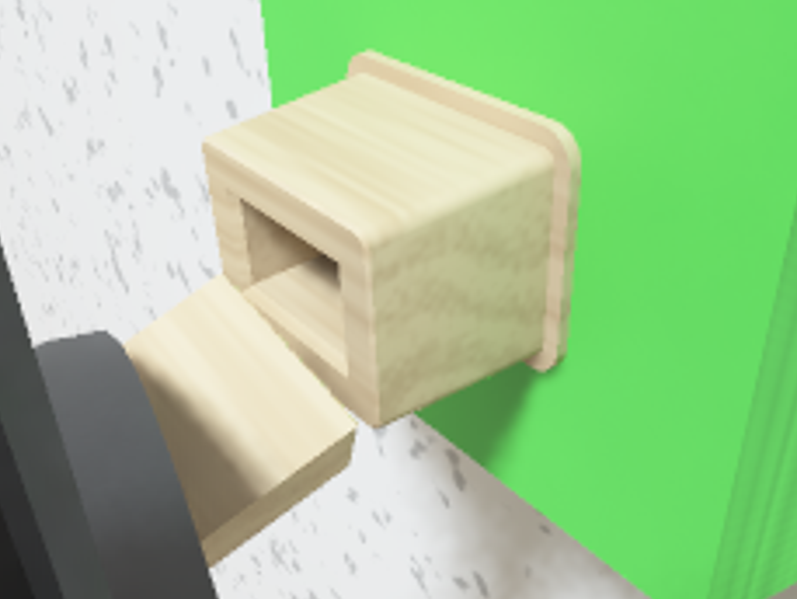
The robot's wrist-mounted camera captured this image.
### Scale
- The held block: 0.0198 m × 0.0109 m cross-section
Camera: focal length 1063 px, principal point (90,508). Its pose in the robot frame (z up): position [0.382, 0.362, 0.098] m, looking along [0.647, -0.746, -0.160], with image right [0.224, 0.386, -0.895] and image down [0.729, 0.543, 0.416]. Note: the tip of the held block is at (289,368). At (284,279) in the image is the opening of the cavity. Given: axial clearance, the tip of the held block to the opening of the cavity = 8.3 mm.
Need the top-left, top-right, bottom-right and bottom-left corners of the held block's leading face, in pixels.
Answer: (223,270), (360,423), (352,463), (228,322)

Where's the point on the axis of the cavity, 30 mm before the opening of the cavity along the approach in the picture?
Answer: (33,390)

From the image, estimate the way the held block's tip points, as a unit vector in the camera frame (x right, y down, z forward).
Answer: [0.81, -0.59, 0.04]

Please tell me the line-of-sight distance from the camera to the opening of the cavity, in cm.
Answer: 11.9 cm

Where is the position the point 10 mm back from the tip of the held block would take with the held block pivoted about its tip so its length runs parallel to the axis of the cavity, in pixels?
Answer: (197,410)

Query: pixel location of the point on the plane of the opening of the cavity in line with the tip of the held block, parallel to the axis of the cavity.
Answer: (362,335)

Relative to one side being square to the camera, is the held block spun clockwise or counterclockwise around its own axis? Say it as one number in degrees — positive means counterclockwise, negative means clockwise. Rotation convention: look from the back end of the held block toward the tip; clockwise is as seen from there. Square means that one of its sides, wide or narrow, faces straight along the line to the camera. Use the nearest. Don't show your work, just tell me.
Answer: +19

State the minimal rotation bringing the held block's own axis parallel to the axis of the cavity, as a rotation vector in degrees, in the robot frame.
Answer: [2, -13, 0]

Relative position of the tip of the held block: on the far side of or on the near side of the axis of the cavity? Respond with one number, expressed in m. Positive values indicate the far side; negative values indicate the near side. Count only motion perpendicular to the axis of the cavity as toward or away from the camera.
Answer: -0.012

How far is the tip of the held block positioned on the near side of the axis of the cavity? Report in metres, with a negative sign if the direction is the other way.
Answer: +0.012

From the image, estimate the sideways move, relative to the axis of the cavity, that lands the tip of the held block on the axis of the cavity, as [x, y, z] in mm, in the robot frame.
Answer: [0.2, -14.7, 0.0]

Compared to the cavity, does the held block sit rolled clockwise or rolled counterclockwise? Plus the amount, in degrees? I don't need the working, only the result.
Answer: Clockwise, 29°

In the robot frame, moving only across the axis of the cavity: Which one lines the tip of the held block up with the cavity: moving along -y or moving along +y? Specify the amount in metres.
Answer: -y, 0.015 m

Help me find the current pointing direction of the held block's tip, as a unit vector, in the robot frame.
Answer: [-0.23, -0.04, -0.97]

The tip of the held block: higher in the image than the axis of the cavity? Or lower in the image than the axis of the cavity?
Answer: Lower

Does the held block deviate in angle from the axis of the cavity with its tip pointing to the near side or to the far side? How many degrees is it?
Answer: Near side, 6°

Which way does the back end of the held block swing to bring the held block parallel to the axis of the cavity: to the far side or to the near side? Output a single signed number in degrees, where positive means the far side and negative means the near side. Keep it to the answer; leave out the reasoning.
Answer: -6

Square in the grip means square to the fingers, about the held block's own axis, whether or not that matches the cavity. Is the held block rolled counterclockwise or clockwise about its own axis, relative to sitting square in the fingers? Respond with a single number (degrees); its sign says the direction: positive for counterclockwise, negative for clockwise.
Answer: -28
